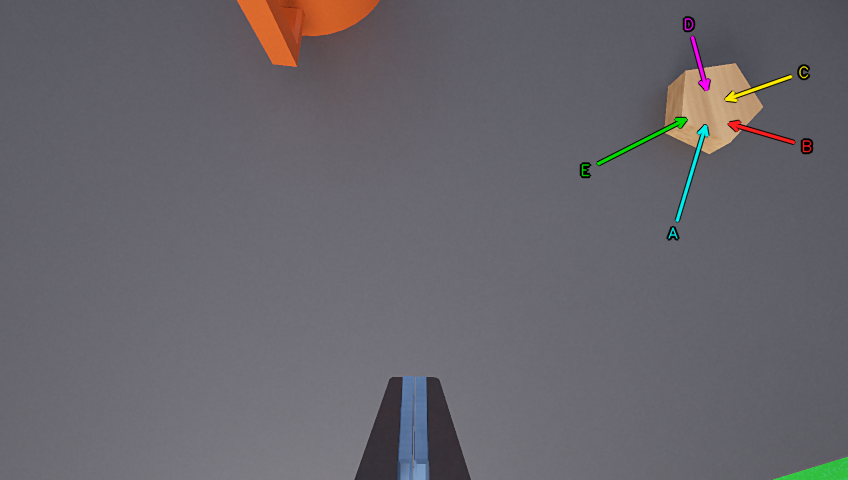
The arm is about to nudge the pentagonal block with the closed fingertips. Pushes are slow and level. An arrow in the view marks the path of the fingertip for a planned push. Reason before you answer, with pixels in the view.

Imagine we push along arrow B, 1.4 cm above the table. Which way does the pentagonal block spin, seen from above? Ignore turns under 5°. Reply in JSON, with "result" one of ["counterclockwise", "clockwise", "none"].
Center of mass: [708, 107]
Path: [793, 142] to [730, 123]
Looking along the push, its line passes 0.8 cm left of the center of mass.
Pushing on the left turns it clockwise.
Answer: {"result": "clockwise"}
